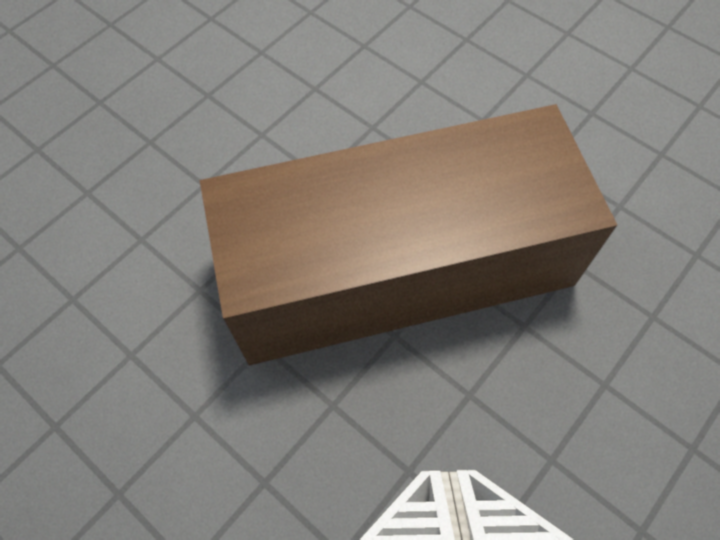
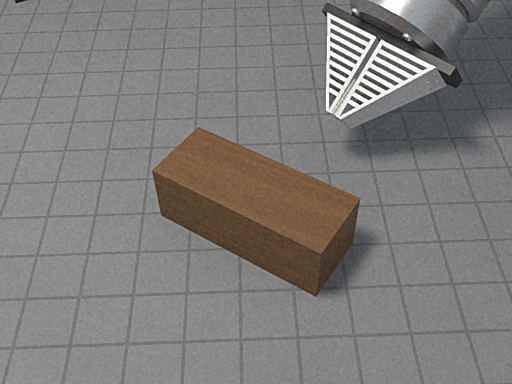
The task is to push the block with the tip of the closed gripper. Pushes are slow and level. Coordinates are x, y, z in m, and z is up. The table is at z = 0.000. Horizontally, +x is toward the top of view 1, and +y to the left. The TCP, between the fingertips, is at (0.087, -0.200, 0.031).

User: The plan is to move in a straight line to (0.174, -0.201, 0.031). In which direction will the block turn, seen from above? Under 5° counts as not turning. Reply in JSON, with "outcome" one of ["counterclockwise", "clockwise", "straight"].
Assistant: {"outcome": "counterclockwise"}
